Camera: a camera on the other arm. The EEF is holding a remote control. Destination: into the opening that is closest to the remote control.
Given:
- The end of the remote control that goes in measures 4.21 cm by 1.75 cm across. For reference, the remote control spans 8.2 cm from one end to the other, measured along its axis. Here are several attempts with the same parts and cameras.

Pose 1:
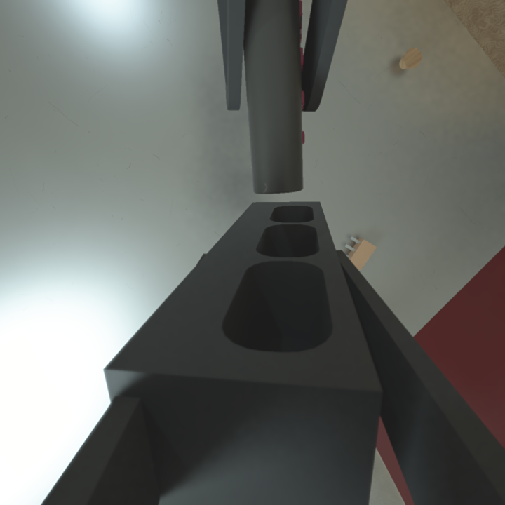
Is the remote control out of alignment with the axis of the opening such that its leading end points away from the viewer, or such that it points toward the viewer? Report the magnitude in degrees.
0 degrees

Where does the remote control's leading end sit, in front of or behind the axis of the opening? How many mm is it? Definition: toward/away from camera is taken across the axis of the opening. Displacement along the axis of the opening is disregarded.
behind, 1.5 mm

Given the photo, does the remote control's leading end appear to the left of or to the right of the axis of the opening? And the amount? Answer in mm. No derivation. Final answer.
left, 3.4 mm

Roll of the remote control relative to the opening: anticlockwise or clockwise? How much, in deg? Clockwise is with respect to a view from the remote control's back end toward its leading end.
anticlockwise, 1 degree

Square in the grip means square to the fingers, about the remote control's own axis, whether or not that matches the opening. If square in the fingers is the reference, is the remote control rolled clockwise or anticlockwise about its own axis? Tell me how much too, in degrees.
clockwise, 16 degrees

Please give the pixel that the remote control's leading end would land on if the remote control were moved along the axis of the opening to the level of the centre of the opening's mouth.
(280,237)

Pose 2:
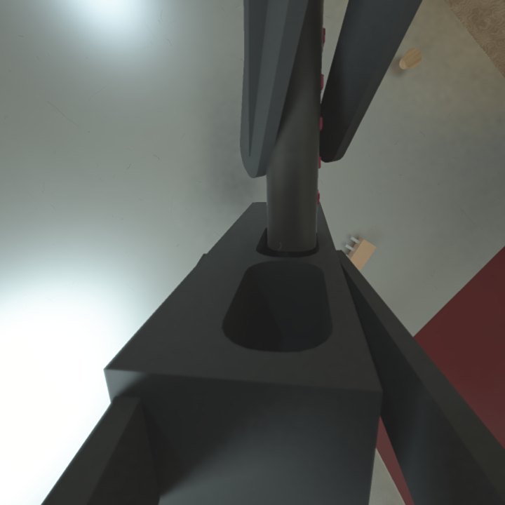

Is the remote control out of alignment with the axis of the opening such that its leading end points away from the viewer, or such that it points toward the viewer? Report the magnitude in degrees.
0 degrees

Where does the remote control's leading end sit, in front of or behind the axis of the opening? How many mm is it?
in front, 0.1 mm

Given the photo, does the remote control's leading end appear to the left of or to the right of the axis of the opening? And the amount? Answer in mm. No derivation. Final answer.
right, 1.5 mm

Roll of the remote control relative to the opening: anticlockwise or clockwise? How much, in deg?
0 degrees

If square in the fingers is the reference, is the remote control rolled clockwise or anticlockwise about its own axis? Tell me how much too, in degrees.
clockwise, 30 degrees

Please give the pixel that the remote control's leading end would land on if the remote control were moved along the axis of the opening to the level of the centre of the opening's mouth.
(292,238)

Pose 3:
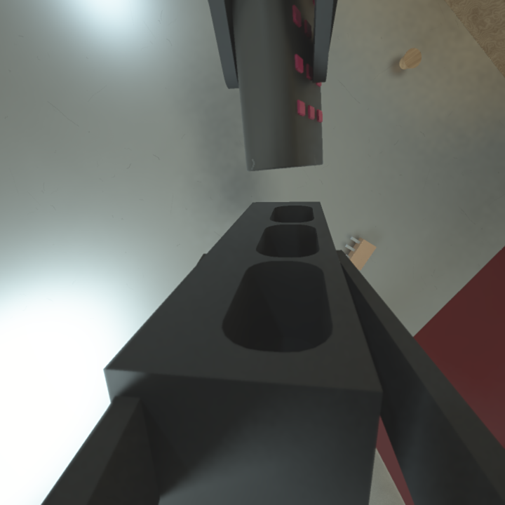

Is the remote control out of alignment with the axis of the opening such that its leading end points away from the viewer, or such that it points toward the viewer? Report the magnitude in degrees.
toward, 4 degrees

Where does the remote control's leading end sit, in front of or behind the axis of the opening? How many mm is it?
in front, 6.7 mm

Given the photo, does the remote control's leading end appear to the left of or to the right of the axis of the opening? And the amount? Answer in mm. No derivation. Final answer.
left, 0.2 mm

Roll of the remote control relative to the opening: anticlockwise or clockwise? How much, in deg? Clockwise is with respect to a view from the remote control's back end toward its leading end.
clockwise, 18 degrees

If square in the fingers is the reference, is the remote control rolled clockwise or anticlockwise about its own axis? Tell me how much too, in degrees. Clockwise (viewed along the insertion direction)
clockwise, 18 degrees

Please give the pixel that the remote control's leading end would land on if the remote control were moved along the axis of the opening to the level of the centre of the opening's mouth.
(288,242)

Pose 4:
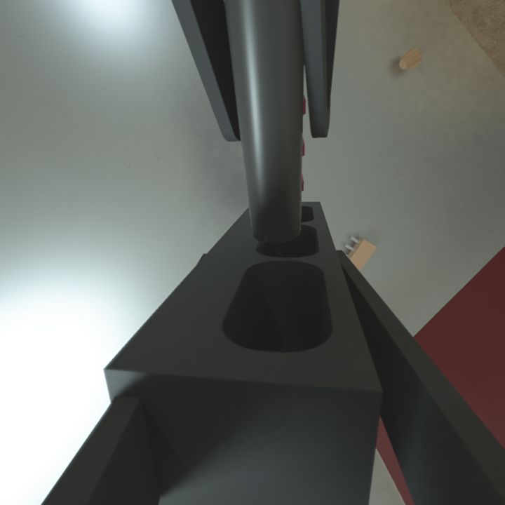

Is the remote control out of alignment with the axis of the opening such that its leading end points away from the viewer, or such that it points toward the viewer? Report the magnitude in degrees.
away, 24 degrees

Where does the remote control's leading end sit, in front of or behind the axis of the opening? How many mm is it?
in front, 1.9 mm

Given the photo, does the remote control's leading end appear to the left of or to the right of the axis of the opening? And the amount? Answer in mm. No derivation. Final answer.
left, 5.3 mm

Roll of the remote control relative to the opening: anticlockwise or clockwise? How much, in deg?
anticlockwise, 5 degrees

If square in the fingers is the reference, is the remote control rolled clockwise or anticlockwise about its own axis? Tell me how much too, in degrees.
anticlockwise, 14 degrees

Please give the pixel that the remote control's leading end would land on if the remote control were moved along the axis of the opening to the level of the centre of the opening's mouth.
(275,239)

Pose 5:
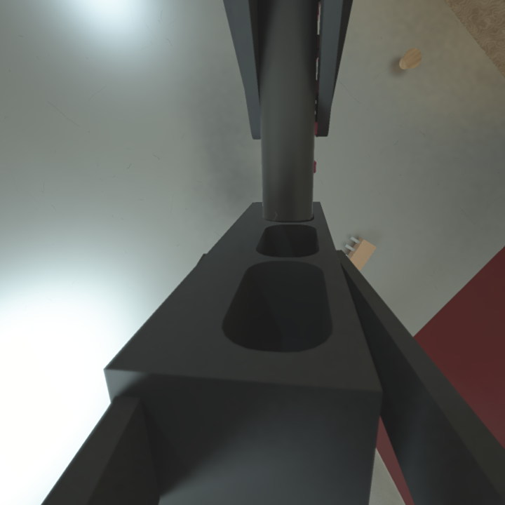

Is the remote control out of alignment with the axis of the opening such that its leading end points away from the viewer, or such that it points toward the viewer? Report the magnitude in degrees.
0 degrees

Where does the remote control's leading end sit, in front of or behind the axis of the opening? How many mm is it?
0.0 mm

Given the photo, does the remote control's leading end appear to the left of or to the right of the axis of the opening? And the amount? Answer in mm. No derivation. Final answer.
0.0 mm

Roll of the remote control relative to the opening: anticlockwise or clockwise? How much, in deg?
0 degrees

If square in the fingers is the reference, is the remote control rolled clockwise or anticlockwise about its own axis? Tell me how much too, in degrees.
0 degrees

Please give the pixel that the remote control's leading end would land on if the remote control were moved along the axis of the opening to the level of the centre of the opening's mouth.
(288,237)

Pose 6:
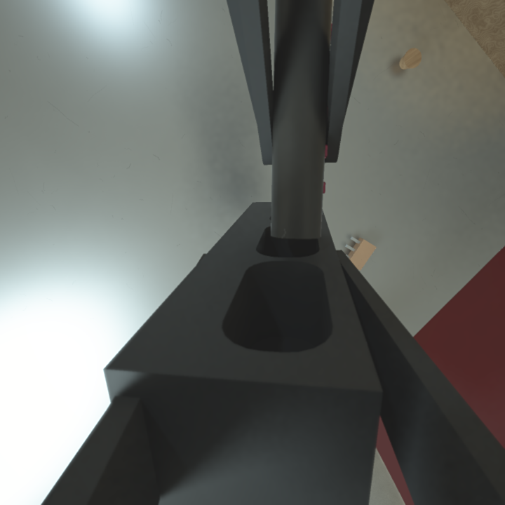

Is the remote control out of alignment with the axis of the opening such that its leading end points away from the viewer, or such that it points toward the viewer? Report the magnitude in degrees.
toward, 8 degrees

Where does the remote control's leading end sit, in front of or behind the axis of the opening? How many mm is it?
in front, 2.7 mm

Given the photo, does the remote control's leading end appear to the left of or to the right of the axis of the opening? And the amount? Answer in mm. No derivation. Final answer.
right, 2.9 mm

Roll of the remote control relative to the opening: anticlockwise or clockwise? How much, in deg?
0 degrees

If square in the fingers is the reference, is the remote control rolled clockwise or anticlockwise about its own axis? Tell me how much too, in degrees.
0 degrees

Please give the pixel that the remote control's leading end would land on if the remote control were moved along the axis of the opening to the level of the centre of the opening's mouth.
(296,239)
